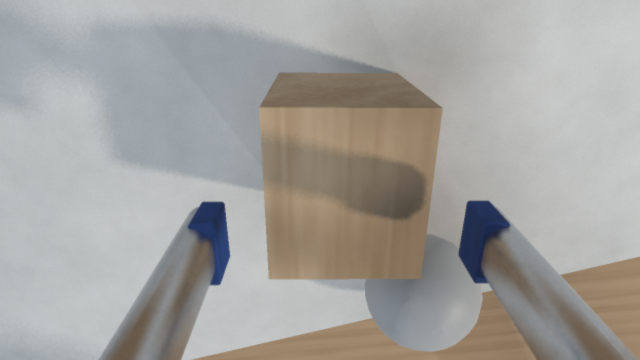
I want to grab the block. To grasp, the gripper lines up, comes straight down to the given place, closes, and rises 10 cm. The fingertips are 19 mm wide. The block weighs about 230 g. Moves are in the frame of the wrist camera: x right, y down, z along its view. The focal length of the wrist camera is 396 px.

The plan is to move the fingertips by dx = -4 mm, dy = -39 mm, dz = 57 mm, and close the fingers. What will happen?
It's held firmly, and lifts cleanly.

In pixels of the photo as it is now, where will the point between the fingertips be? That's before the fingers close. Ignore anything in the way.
(329, 134)

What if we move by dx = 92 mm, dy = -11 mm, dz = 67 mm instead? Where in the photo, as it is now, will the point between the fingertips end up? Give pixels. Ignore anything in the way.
(516, 191)

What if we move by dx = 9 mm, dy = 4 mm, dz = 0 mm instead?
(371, 242)
